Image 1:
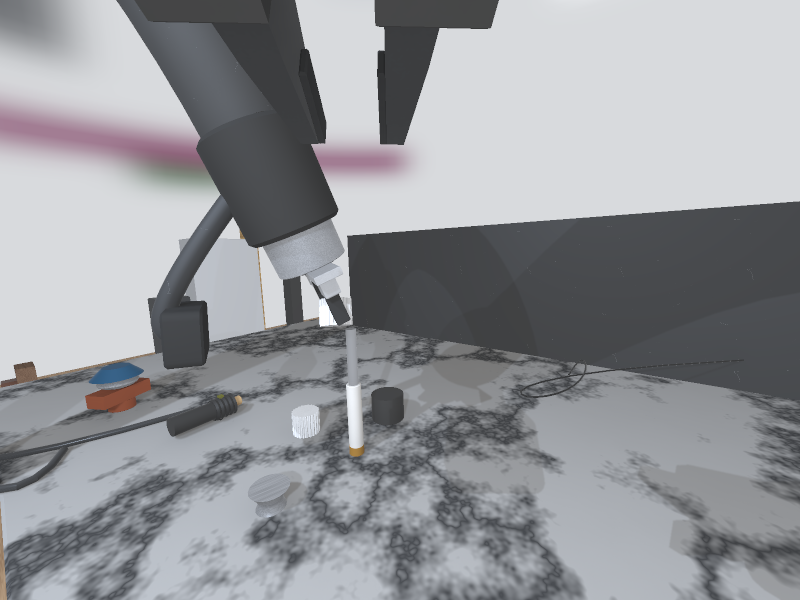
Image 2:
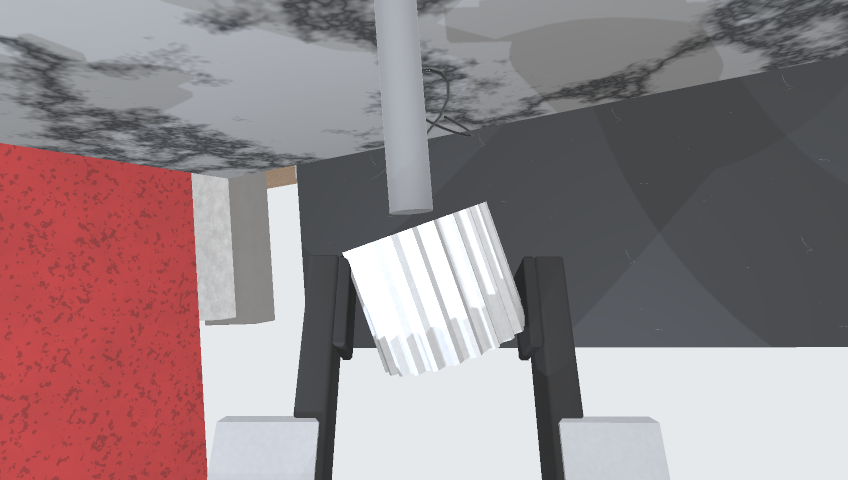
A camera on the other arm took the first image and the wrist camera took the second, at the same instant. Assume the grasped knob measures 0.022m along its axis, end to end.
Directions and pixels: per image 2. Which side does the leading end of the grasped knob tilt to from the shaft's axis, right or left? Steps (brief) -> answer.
Leading end at (414, 227)
20 mm back along its center line: (451, 331)
If it were straight, that would be at (423, 338)
The difference has a component of 29.2 px right
At about 5.56 px/mm, that's 29.2 / 5.56 = 5.3 mm
Its rear end leans asin(5.3 / 20) = 15° that way, so its leading end points left
=> Left

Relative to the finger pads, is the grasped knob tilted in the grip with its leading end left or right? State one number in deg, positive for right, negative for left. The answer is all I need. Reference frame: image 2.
-20

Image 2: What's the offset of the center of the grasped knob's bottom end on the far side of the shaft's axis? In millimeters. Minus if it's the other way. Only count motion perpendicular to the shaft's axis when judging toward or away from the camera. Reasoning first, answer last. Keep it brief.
Image 2: leading end at (414, 227), shaft at (411, 211)
Image 1: leading end at (336, 325), shaft at (350, 328)
Let g be the gap along the axis, d the offset away from image 2's camera, and s the offset to the right in image 2
s ≈ 0.3 mm
In image 2 it looks 2.8 mm out along the axis: 0.99 g + 0.11 d = 2.8
In image 1 it looks -11.7 mm across the axis (right is positive): 0.96 d - 0.27 s = -11.7
Solving: g = 4.2 mm, d = -12.1 mm
=> -12.1

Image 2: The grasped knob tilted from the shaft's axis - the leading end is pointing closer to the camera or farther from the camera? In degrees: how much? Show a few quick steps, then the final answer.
If it were straight, the grasped knob would be seen about 85° from end-on
It's seen about 90° from end-on
Its rear end leans 90 - 85 = 5° farther from the camera, so its leading end points closer to the camera
=> 5° closer
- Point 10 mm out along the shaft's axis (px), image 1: (350, 317)
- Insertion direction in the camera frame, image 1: [0.03, 0.99, 0.15]
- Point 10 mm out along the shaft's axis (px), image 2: (415, 260)
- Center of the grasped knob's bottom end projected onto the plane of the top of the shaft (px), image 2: (412, 204)
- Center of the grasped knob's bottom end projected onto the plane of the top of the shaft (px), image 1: (336, 330)

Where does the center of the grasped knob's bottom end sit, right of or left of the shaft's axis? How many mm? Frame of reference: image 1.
11.7 mm left

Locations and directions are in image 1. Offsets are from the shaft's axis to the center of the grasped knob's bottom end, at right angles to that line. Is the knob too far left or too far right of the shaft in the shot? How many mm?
Left, 11.7 mm
